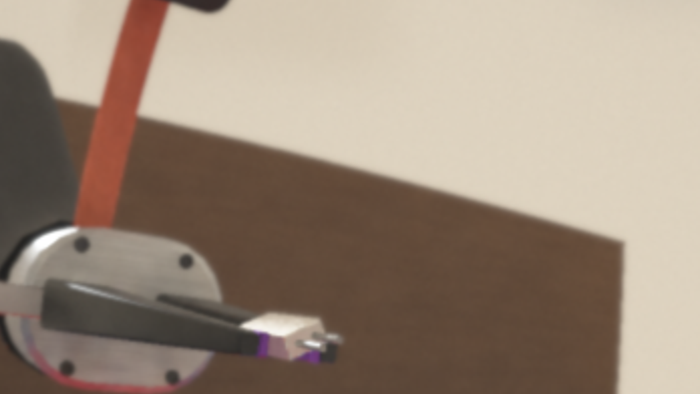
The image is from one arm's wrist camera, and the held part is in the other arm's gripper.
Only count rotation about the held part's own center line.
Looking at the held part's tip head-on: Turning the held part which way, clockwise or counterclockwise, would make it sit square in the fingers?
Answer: Clockwise

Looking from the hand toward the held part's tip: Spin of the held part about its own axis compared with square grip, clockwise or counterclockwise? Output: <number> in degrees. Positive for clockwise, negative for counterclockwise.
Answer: 27

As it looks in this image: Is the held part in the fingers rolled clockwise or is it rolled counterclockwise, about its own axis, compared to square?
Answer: Counterclockwise

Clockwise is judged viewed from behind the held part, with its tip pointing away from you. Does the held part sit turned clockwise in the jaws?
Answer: Yes
